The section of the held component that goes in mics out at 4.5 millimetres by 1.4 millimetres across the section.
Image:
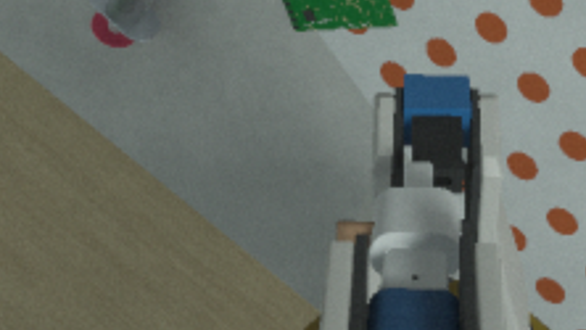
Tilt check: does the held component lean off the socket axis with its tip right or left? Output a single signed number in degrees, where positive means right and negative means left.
1

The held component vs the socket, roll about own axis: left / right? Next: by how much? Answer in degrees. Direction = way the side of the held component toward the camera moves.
Can't tell exactly from this view: probably between 26 degrees left and 4 degrees right. I'd look again from closer, or from another side.

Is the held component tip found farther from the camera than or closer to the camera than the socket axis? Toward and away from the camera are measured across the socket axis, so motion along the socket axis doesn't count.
closer

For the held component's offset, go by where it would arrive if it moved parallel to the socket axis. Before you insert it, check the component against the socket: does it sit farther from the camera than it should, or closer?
Closer

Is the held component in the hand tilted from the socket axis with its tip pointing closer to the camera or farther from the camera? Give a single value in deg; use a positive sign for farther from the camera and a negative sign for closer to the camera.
9

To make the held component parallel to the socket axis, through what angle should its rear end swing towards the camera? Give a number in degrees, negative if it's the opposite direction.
-9

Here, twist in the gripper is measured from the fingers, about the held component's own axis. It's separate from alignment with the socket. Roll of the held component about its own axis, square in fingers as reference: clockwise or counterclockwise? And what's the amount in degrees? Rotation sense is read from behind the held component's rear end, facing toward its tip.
Unclear from this view: probably between 15 degrees clockwise and 14 degrees counterclockwise. A closer look or another angle would help.

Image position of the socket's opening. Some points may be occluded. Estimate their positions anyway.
(437,181)

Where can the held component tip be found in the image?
(418,165)

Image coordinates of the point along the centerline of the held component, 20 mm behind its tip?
(416,236)

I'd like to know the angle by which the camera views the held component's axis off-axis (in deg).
31

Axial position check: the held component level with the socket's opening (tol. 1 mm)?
yes

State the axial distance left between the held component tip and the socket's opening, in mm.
1

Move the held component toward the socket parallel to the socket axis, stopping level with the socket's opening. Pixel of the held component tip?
(418,163)
